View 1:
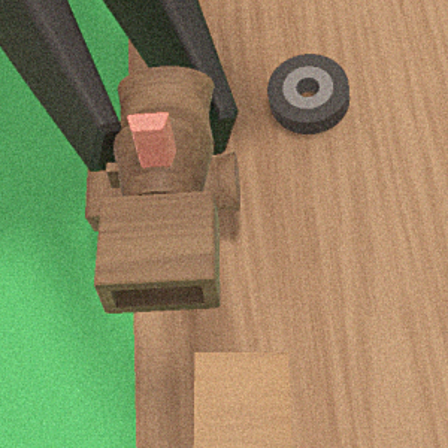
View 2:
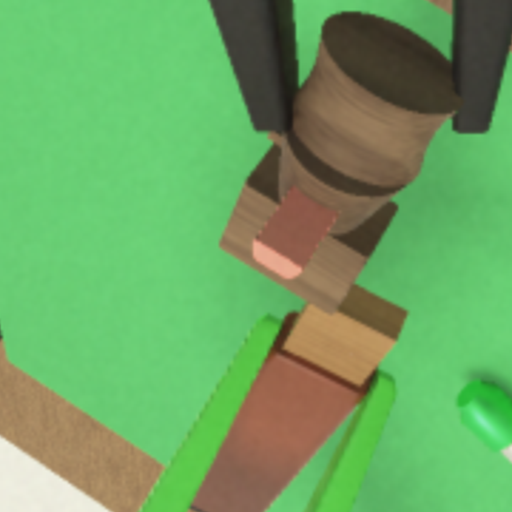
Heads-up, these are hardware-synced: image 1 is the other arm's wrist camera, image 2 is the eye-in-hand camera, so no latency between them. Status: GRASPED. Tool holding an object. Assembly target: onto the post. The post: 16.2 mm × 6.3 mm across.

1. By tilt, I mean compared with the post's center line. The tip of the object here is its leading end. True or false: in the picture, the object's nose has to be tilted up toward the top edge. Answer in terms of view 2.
True
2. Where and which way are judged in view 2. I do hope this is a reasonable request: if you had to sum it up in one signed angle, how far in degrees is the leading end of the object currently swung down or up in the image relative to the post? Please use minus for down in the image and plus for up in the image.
-4°
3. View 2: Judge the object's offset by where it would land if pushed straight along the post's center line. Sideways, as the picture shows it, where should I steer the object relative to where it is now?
Further right
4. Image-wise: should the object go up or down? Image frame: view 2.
Down
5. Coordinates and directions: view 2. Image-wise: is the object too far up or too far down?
Too far up
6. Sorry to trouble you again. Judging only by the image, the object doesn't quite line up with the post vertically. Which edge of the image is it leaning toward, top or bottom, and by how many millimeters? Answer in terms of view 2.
Top, 2 mm
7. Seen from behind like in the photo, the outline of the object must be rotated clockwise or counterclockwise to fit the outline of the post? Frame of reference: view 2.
counterclockwise
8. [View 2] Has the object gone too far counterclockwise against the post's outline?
No
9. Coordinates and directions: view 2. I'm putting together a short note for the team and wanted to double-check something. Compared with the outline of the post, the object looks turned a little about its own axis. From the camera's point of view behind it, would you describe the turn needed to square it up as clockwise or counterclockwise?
Counterclockwise
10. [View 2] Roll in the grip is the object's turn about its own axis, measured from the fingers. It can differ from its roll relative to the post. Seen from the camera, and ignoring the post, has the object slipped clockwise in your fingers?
Yes
